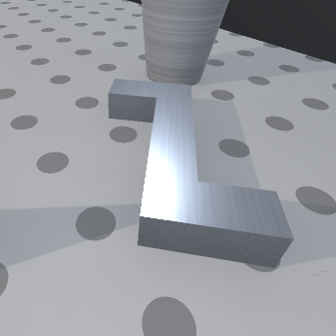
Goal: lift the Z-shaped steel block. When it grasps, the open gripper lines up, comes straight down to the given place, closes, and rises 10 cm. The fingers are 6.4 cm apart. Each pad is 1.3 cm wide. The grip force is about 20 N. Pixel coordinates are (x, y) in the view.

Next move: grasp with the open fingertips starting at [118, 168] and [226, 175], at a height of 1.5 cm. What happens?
It swings in the fingers, since they grip too far from its center of mass.
